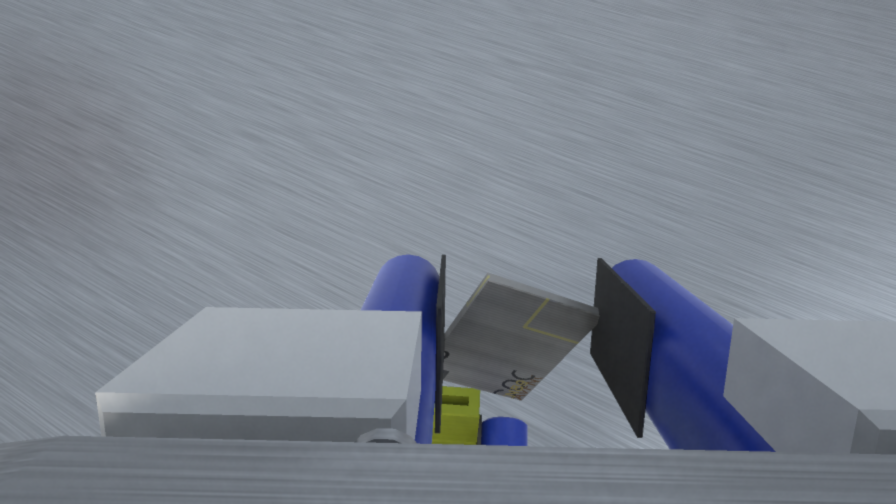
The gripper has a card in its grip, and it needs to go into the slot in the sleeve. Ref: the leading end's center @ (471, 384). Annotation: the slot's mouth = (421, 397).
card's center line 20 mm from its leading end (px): (516, 332)
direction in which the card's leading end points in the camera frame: [-0.40, 0.65, 0.64]
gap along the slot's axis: 24 mm
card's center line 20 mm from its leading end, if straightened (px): (476, 328)
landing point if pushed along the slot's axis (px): (467, 436)
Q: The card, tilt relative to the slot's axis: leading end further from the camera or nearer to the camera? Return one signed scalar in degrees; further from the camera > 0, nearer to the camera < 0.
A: -1
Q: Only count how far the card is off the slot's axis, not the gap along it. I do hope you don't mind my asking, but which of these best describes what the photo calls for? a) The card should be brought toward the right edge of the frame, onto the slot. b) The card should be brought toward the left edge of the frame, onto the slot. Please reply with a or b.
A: b
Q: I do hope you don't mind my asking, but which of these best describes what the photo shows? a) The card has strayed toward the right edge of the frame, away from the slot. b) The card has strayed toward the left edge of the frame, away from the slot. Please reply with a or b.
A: a
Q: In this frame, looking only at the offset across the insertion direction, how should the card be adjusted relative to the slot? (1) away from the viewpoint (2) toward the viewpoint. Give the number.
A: 1
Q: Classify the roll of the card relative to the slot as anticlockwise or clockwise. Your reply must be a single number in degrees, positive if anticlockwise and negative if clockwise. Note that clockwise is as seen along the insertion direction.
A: 3
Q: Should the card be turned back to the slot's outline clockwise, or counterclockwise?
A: clockwise
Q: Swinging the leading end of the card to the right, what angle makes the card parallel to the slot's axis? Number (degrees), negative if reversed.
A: 23
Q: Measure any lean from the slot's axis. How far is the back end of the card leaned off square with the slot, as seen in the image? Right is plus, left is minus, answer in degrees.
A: 23°
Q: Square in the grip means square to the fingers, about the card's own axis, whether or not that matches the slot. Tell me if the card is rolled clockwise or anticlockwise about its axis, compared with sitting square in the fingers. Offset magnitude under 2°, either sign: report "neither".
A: neither
